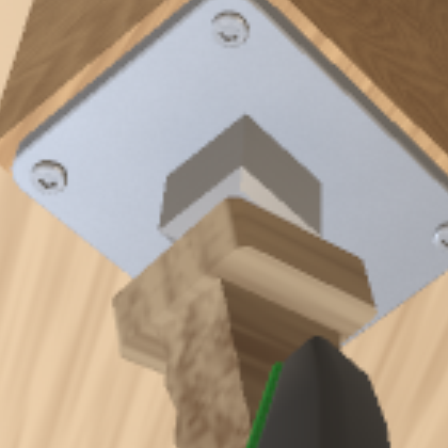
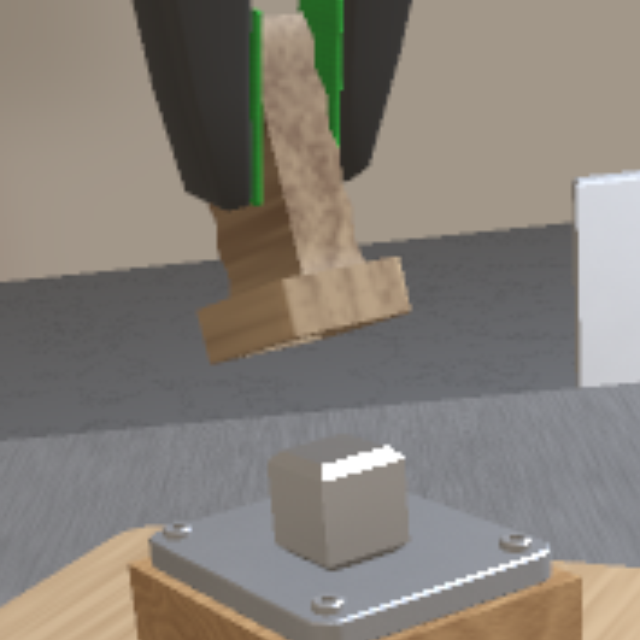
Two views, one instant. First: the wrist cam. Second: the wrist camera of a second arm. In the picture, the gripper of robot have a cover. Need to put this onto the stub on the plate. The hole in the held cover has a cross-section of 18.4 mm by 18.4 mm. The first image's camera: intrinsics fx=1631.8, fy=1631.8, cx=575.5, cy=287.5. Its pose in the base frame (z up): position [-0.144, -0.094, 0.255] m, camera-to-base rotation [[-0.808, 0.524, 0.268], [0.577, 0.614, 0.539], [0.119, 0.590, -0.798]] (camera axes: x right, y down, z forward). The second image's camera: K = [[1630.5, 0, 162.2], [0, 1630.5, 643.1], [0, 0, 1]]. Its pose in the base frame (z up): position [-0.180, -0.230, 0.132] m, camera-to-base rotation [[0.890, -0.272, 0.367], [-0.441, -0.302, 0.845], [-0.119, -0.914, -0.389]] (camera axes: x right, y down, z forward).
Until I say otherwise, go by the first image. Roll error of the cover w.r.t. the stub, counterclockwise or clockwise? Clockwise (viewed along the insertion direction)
counterclockwise
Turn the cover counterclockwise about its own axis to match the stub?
no
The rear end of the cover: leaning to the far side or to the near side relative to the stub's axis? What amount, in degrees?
12.1° to the far side
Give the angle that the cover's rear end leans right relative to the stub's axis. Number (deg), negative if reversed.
12.1
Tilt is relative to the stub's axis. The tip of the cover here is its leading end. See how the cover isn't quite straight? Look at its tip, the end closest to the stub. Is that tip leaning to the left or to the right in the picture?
Left
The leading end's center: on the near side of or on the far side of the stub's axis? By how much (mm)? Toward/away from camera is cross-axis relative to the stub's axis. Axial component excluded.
8.1 mm to the near side
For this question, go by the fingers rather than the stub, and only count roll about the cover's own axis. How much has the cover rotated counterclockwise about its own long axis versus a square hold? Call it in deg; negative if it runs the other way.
0.9
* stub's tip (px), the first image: [240, 241]
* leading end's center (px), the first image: [240, 281]
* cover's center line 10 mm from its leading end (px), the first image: [251, 337]
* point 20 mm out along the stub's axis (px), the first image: [233, 323]
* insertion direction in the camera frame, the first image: [-0.12, -0.59, 0.80]
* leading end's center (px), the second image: [309, 339]
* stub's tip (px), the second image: [333, 448]
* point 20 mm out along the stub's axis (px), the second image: [324, 333]
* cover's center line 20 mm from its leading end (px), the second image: [280, 217]
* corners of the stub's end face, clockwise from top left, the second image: [281, 450], [343, 432], [387, 447], [323, 465]
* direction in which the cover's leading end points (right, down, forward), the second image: [0.24, 0.96, 0.12]
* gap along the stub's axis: 21.1 mm
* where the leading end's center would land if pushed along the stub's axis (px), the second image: [319, 463]
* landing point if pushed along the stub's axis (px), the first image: [246, 196]
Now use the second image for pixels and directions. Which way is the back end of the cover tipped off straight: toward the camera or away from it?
The back end is tipped away from the camera.
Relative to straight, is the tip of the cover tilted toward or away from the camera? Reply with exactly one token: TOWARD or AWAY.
TOWARD
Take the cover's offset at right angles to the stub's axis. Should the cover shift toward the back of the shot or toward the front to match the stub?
Toward the back
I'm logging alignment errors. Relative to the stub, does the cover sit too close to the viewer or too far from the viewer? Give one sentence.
It sits too close to the viewer.
